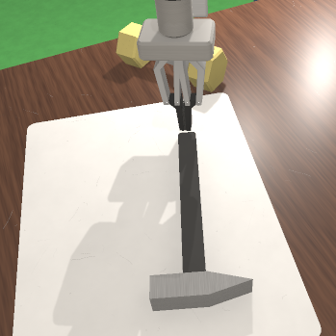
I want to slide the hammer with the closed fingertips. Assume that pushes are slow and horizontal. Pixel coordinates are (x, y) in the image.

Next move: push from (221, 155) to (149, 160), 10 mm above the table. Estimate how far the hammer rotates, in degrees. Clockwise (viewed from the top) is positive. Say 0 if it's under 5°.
-22
